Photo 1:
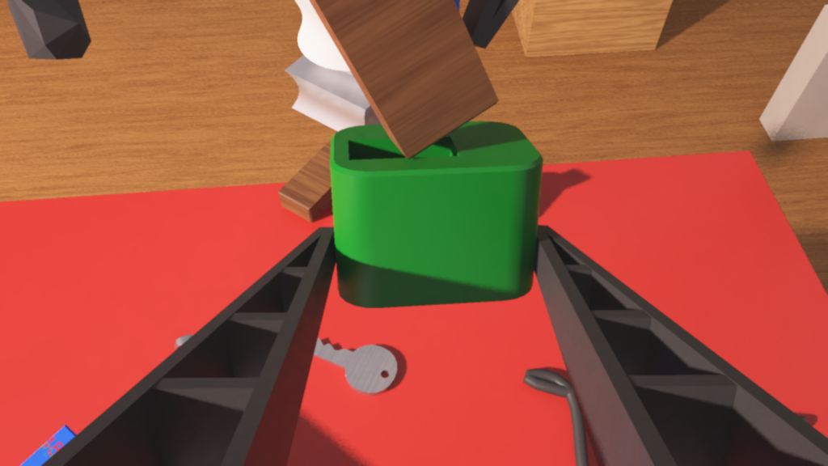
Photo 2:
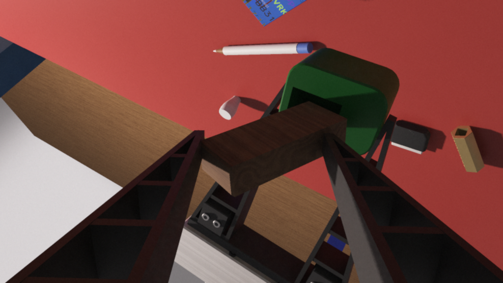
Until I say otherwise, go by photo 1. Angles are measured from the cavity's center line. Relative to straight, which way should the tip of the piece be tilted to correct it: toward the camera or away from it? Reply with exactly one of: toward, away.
toward
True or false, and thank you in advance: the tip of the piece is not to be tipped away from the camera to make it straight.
True
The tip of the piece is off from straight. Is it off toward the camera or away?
away
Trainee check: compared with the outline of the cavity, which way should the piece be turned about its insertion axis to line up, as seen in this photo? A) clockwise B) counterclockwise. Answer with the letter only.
A
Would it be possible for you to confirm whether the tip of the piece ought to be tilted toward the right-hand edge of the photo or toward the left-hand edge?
It ought to be tilted toward the left-hand edge.
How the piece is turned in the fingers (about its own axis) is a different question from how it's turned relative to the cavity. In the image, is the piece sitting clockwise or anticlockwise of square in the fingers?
anticlockwise
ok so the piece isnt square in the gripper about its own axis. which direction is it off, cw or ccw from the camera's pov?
ccw
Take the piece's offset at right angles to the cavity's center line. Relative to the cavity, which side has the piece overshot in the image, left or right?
Right
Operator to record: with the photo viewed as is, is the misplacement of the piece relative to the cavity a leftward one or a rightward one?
Rightward
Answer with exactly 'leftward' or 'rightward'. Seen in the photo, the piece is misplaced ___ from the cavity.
rightward
